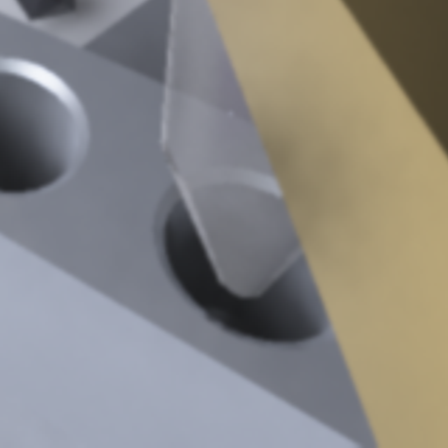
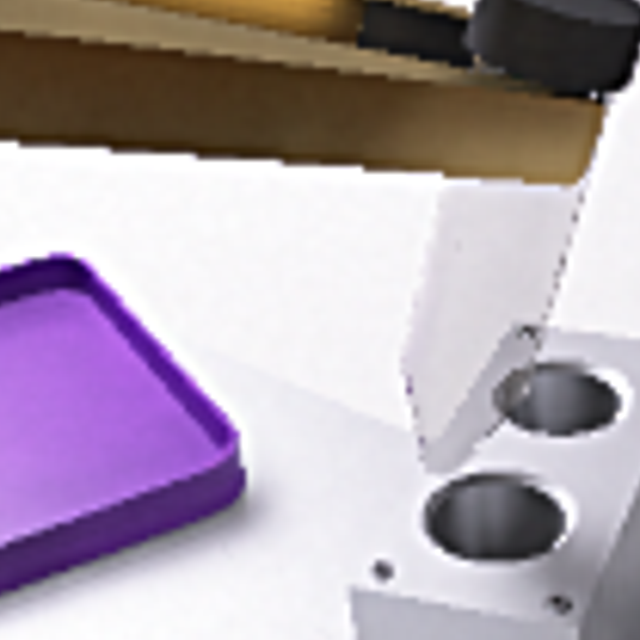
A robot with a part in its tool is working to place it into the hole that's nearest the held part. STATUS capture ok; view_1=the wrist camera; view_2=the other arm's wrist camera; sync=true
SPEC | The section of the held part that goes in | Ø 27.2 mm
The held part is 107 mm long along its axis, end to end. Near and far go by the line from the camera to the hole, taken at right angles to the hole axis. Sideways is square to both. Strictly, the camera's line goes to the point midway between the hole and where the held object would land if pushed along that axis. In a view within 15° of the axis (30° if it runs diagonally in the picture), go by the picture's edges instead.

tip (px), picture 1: [241, 279]
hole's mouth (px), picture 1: [253, 251]
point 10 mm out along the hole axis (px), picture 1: [263, 219]
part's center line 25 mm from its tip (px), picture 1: [255, 155]
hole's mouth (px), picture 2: [498, 514]
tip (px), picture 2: [439, 468]
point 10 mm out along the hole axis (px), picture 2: [496, 477]
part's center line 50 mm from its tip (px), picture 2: [494, 261]
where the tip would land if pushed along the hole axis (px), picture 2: [442, 505]
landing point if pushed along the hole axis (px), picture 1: [232, 310]
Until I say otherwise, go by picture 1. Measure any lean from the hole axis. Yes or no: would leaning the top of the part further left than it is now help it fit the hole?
no
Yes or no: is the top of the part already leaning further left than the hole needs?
yes
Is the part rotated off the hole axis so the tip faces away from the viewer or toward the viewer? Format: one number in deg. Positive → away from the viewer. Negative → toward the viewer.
-14
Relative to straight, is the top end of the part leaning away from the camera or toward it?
It leans 14 degrees away from the camera.
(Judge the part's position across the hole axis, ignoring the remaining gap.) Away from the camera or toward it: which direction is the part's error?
Toward the camera.
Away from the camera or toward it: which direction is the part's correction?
Away from the camera.
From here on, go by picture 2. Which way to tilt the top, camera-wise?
Toward the camera.
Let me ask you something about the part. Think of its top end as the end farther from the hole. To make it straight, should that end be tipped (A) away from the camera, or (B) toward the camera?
B
